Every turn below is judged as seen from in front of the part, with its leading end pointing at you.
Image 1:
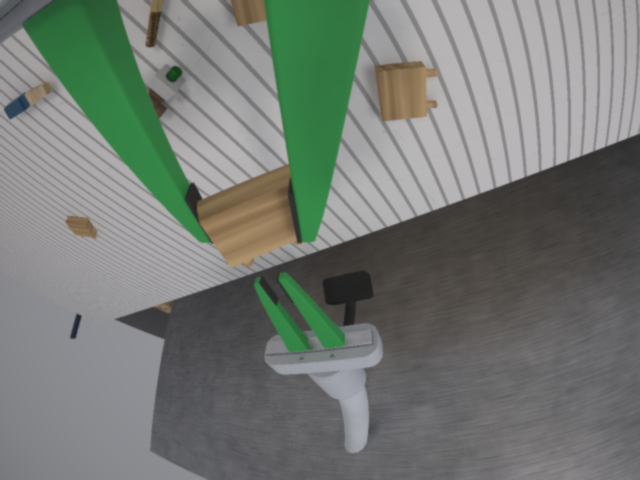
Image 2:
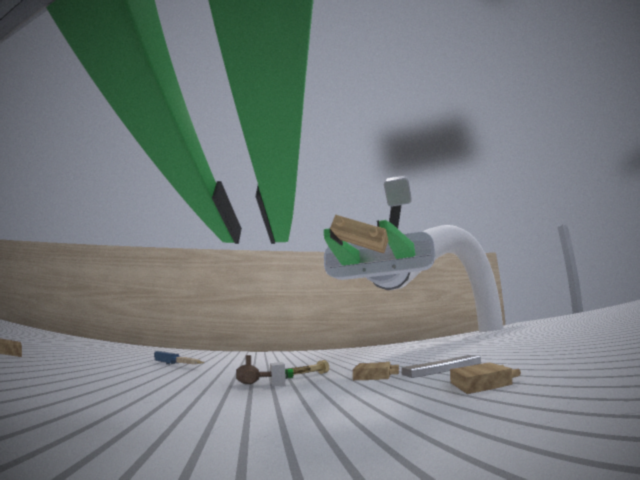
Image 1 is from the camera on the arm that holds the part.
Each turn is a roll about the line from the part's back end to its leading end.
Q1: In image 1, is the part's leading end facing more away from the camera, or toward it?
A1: Away
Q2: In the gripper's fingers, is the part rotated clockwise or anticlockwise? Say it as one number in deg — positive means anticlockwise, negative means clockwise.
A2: -24
